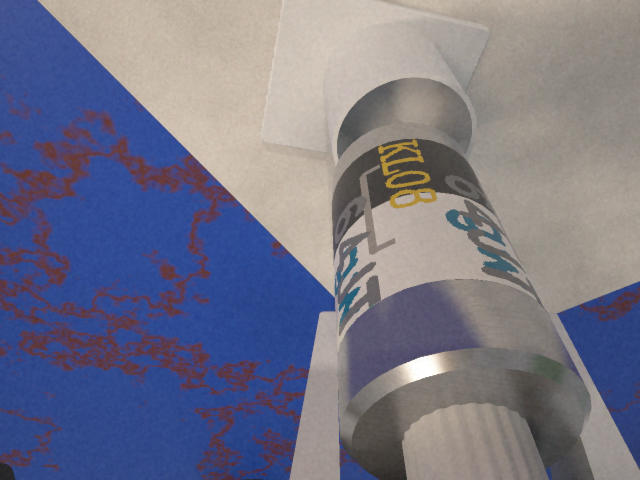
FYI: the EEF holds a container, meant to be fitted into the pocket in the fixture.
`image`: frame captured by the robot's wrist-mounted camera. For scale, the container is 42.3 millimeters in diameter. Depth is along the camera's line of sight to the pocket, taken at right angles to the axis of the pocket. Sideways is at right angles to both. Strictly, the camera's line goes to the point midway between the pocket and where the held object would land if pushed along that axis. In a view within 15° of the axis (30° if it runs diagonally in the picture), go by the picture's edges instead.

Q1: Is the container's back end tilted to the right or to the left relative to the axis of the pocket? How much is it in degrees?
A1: 1° left

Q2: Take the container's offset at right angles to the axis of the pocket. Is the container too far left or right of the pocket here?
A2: left

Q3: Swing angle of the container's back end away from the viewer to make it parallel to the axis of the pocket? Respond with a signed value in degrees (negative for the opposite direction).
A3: 6

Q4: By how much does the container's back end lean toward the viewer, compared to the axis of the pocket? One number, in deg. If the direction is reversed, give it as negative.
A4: 6

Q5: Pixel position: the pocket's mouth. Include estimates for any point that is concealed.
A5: (404, 142)

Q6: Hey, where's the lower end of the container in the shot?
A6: (399, 183)

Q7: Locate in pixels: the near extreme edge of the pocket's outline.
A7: (384, 83)

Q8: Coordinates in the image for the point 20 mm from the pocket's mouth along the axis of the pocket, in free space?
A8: (416, 176)

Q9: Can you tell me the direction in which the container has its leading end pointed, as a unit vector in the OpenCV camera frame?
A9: [0.00, -0.60, 0.80]

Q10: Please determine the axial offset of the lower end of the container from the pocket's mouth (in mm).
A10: 21.1

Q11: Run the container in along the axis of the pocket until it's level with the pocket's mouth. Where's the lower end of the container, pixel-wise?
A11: (387, 147)

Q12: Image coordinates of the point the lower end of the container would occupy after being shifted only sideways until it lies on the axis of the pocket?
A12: (417, 178)

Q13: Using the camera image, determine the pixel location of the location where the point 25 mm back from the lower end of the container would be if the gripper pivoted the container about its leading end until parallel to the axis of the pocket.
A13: (416, 237)
